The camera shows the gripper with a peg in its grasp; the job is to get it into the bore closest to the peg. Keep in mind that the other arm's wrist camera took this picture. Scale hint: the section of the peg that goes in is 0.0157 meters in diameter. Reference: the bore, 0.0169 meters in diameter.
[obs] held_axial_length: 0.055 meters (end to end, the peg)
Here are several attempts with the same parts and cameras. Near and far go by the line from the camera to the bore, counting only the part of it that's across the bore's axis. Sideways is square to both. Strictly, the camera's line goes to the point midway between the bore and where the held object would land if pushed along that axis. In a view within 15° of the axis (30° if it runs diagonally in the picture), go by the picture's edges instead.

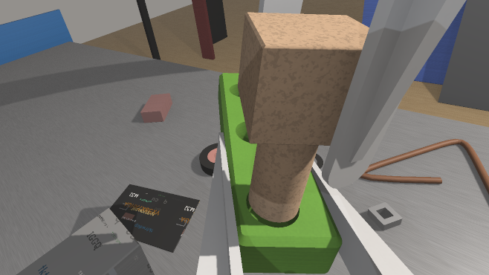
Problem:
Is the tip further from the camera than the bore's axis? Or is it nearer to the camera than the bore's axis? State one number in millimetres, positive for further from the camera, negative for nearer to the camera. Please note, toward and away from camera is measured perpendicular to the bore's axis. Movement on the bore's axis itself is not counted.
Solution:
0
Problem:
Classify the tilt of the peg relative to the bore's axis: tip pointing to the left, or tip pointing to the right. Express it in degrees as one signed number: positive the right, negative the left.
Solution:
0
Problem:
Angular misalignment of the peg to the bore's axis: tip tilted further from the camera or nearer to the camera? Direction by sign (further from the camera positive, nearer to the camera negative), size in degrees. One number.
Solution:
0

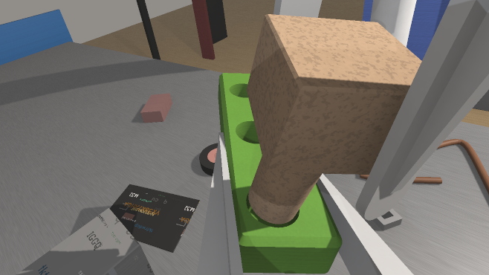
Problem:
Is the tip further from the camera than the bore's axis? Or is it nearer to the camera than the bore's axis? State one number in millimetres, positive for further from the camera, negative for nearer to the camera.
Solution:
0
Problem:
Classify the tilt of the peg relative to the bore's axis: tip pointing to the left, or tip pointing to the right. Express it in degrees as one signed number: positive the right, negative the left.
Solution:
-7
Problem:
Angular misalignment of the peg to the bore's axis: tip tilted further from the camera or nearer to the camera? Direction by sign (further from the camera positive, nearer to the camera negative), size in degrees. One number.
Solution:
8

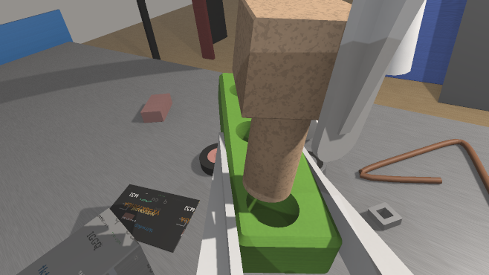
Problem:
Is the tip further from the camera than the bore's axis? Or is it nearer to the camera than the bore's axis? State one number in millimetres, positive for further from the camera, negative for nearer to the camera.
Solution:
3
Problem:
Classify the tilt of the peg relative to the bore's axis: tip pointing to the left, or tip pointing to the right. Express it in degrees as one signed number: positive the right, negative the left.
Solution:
0
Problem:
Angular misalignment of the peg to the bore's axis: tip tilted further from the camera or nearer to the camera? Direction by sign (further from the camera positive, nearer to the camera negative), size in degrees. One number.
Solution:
-1

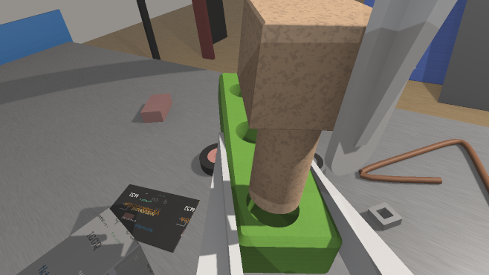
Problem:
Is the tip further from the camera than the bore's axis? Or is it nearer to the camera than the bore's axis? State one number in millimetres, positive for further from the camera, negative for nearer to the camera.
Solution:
0
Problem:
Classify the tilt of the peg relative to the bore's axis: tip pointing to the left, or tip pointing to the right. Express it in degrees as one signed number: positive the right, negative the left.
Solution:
0
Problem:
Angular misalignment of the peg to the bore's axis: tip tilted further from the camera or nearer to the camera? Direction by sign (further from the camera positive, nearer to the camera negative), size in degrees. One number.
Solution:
0

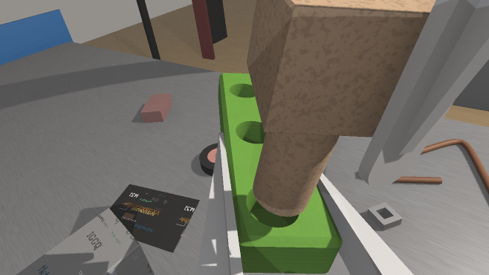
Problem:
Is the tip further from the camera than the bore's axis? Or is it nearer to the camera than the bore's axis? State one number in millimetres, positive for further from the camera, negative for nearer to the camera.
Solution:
-4
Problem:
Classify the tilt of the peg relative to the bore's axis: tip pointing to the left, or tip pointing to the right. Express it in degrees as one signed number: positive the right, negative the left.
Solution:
-3
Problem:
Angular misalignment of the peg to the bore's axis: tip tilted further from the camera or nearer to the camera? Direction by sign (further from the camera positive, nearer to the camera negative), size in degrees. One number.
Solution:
4
